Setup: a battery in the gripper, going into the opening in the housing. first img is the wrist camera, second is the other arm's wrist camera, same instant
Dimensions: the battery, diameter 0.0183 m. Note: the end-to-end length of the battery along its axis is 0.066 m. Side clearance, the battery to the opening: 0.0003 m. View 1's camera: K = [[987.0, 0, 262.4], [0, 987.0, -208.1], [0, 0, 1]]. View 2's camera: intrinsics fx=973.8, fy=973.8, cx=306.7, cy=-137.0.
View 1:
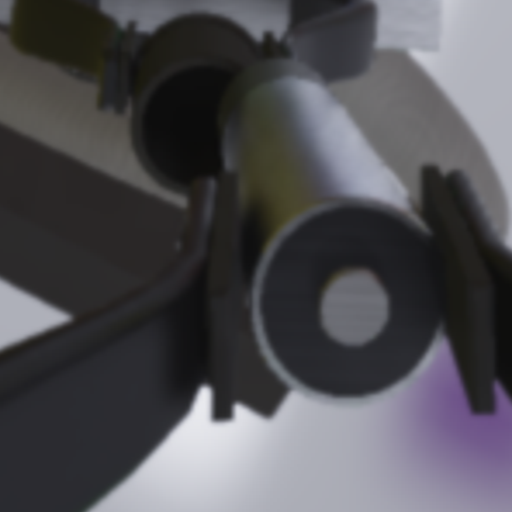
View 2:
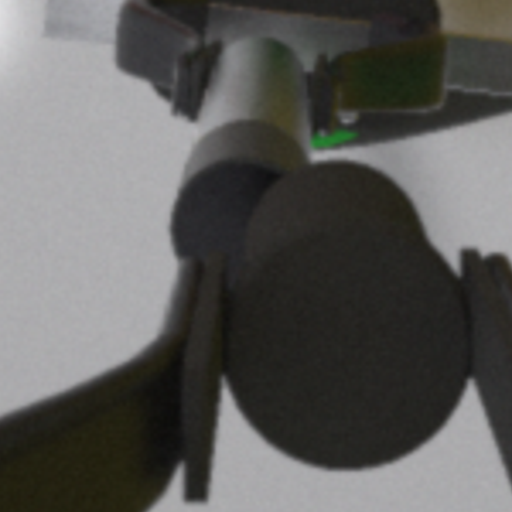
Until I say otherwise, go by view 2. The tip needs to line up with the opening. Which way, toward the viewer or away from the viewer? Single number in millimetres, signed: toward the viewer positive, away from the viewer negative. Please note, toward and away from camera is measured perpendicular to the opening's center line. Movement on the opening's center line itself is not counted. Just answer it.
-2
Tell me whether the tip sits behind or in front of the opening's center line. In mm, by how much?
in front, 2 mm
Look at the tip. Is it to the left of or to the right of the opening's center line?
left
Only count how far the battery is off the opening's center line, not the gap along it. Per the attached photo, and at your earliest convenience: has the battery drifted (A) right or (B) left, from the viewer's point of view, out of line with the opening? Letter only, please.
B
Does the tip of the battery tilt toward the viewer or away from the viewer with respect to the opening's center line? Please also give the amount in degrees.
away, 4°
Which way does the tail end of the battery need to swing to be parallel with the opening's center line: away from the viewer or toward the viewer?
away
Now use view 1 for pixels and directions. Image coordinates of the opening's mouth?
[202, 126]
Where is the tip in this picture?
[277, 118]
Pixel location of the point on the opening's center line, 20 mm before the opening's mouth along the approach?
[205, 174]
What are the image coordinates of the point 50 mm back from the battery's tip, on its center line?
[326, 238]
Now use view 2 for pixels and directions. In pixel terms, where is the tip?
[243, 229]
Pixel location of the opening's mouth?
[335, 248]
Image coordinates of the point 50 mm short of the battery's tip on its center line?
[256, 107]
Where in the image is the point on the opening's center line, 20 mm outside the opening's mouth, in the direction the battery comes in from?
[329, 194]
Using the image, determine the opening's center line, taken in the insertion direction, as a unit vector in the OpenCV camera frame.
[0.02, -0.01, -1.00]
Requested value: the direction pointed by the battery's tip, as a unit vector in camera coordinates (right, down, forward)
[0.02, 0.05, -1.00]
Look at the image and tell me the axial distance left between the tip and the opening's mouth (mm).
1 mm
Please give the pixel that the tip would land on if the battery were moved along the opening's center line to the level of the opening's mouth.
[242, 231]
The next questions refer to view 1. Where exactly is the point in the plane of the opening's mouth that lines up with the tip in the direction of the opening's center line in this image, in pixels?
[277, 116]
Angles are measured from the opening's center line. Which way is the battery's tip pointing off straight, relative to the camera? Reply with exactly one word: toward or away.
away
